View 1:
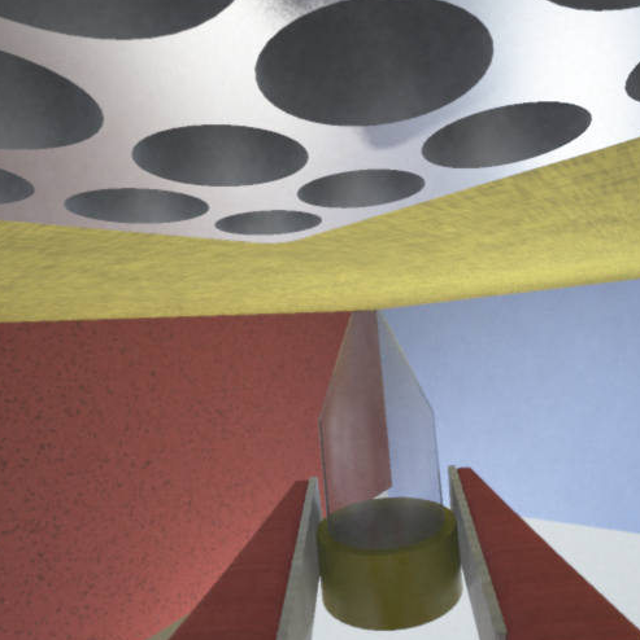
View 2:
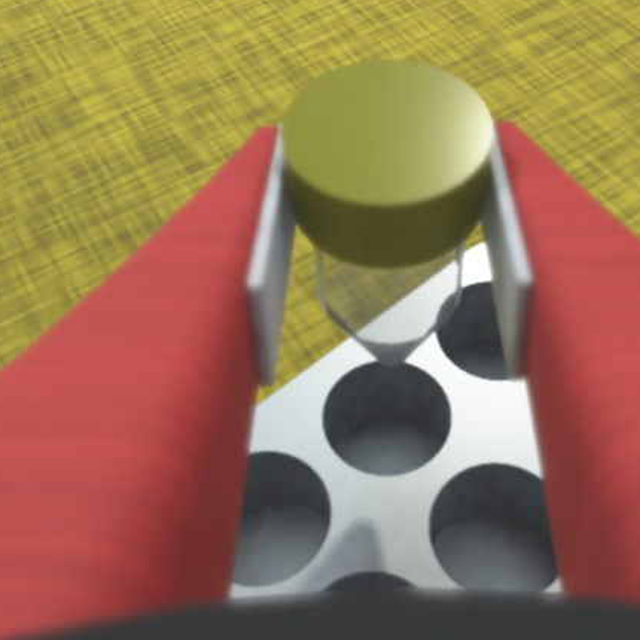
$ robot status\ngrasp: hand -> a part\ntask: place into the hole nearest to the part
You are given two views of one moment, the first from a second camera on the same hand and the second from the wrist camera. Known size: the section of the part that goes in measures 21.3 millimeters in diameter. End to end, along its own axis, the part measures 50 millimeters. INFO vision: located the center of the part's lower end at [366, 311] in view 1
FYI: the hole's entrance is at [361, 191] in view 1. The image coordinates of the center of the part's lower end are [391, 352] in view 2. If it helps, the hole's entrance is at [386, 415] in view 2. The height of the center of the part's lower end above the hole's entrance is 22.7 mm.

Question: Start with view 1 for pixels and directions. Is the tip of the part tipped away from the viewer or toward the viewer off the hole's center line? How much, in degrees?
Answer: 0°
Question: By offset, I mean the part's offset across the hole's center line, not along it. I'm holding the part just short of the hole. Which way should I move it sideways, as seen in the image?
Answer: Right.
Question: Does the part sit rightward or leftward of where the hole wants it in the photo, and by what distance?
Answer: Leftward, 1.1 mm
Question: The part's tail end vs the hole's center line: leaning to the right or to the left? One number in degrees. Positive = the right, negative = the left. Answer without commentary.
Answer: 0
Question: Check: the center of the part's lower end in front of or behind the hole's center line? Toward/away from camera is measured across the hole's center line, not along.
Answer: In front
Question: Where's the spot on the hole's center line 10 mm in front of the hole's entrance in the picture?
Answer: [366, 243]
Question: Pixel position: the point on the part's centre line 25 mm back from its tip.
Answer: [378, 446]
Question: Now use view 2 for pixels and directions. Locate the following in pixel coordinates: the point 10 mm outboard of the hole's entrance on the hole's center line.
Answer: [386, 387]
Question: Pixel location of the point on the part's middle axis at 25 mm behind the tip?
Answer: [389, 258]
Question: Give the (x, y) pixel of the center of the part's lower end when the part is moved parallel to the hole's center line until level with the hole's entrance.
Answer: [393, 419]
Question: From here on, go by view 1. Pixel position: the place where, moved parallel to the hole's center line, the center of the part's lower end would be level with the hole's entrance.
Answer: [355, 190]
